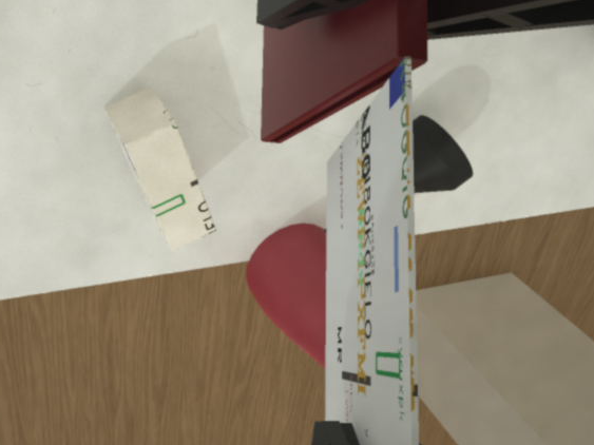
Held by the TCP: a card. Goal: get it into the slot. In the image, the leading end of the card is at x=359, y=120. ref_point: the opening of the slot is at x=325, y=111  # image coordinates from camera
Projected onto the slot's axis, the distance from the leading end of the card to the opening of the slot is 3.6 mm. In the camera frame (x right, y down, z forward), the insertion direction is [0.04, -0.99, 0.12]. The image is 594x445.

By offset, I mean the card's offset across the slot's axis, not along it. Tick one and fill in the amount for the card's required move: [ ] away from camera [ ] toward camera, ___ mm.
Away from camera, 6.3 mm
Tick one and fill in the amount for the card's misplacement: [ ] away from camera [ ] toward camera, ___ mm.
Toward camera, 6.3 mm
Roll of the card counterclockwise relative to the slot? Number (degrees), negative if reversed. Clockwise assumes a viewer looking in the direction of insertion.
+15
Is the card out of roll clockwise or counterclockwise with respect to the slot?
counterclockwise
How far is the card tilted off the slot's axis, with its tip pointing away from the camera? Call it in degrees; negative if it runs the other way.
+4
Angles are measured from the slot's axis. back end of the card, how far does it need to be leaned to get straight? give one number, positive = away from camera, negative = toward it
+4°
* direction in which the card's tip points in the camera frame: [0.05, -0.98, 0.20]
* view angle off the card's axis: 71°
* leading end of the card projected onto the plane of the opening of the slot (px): x=359, y=100
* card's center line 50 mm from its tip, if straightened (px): x=357, y=405
